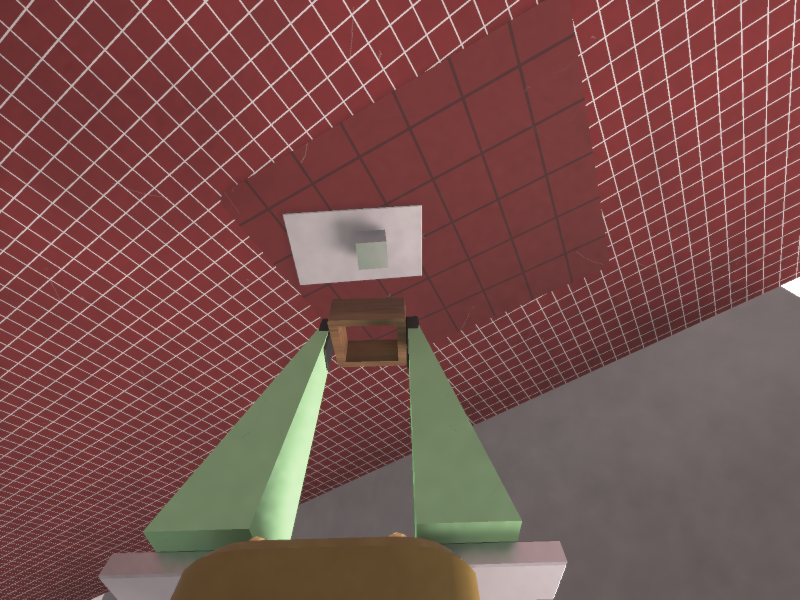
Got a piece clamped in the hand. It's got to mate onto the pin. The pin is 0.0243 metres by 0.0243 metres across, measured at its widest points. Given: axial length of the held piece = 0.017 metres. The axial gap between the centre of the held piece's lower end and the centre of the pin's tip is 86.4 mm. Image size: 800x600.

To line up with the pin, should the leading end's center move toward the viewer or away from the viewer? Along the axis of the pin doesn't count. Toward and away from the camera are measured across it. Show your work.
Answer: Leading end at (371, 323), pin at (372, 256)
Gap along the axis ≈ 86.4 mm
Pushed straight on, it lands at (367, 252)
Its miss has a component of 3.4 px toward the viewer
Scale that way ≈ 1.1 px/mm
Offset = 3.4 / 1.1 = 3.1 mm
Answer: Away
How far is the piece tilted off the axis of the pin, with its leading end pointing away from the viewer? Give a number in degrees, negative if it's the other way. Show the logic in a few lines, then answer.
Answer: If it were straight, the piece would be seen about 40° from end-on
It's seen about 48° from end-on
Its tail end leans 48 - 40 = 8° away from the viewer, so its leading end points toward the viewer
Answer: -8
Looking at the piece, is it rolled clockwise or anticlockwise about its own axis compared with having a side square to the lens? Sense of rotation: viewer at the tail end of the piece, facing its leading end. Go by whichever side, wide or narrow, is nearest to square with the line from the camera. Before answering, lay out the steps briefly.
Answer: Across its leading end, its midline runs from (336, 323) to (405, 322)
Square to the camera, that would run from (336, 320) to (405, 325)
So it's rolled about 7° anticlockwise
Answer: Anticlockwise
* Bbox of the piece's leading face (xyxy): [330, 296, 406, 345]
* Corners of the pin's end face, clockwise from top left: (355, 243), (386, 241), (388, 267), (358, 269)
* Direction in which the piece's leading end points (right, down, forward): [-0.02, -0.68, 0.73]
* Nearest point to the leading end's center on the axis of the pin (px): (376, 326)
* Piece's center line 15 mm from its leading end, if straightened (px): (371, 340)
